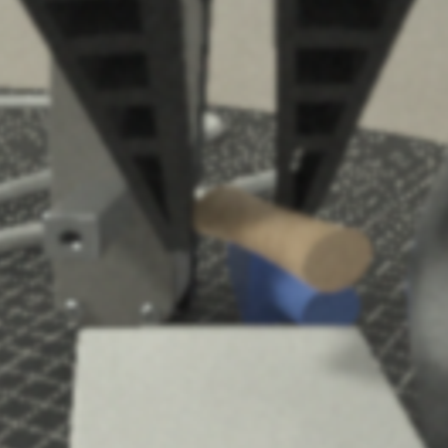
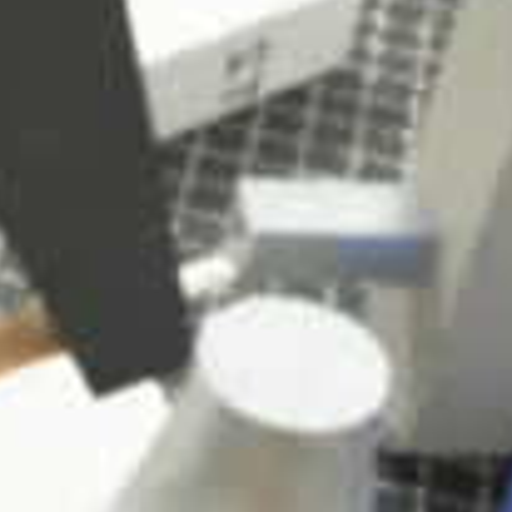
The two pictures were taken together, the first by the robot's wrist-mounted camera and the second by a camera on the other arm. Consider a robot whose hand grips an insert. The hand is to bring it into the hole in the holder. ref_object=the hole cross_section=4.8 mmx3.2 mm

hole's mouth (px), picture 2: [237, 230]
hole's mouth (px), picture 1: [69, 238]
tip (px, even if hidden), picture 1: [184, 195]
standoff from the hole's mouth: 8 mm
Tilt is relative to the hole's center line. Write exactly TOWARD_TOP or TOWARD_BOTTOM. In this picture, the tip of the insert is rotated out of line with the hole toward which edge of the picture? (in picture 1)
TOWARD_BOTTOM
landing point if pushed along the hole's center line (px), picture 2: [287, 273]
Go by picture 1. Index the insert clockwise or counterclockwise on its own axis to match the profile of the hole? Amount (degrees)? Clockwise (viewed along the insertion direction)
Unclear from this view: somewhere between 51° clockwise and 15° clockwise. I'd look again from closer, or from another side.
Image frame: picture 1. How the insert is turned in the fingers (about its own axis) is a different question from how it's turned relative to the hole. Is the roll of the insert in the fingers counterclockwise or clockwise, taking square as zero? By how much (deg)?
Unclear from this view: somewhere between 6° clockwise and 30° counterclockwise. A closer look or another angle would help.
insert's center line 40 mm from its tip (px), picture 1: [298, 242]
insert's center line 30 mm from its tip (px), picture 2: [34, 335]
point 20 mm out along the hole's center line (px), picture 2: [90, 224]
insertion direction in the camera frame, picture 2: [0.99, 0.02, 0.10]
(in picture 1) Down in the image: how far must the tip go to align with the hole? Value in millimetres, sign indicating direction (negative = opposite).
10
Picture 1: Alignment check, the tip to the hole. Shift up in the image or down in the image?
down
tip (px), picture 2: [223, 271]
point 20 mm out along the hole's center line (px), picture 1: [32, 276]
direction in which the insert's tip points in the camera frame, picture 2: [0.78, -0.30, 0.54]
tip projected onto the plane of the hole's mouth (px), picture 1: [193, 184]
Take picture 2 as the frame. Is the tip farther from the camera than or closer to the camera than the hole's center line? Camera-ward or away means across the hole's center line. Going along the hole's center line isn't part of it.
closer
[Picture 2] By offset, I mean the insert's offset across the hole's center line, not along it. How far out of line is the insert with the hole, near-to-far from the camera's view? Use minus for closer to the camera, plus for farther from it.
-26 mm
